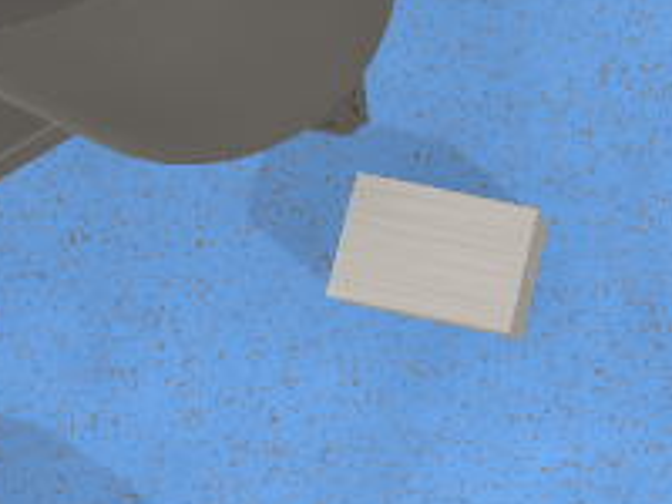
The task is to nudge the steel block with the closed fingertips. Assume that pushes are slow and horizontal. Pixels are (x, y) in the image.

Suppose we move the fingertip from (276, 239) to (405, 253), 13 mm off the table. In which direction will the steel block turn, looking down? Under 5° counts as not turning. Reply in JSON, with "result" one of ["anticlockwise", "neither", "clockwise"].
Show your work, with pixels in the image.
In the image, it goes mostly right.
The center of mass is at (442, 258).
The push's line passes through the center of mass.
Pushing right, through the center of mass, slides it with almost no turn.
Answer: {"result": "neither"}
